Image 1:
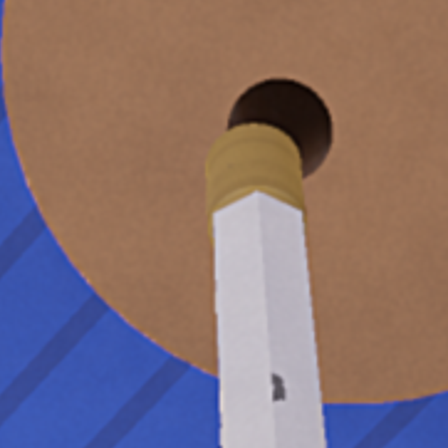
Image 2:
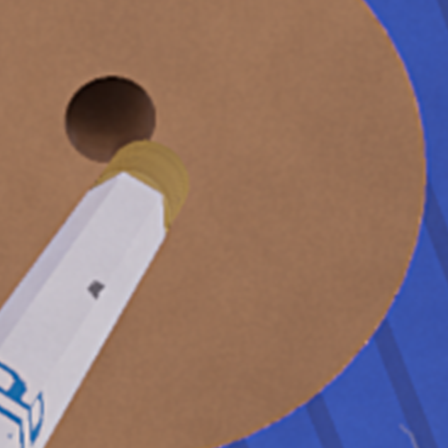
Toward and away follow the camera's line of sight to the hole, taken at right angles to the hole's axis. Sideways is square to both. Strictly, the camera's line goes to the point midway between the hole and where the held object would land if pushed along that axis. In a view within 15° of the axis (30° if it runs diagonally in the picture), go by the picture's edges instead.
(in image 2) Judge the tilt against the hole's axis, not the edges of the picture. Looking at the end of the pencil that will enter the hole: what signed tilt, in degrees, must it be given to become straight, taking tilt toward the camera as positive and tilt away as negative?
12°
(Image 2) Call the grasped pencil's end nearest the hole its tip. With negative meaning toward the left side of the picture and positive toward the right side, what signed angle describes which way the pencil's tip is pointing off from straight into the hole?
+18°
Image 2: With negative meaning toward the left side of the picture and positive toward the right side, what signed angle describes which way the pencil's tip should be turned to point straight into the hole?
-18°
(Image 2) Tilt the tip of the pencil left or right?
Left
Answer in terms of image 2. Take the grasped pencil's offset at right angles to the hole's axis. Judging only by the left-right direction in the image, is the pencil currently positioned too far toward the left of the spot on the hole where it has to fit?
No
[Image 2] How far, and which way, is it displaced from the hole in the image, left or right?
1 mm right
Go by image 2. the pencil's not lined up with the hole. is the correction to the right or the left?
to the left
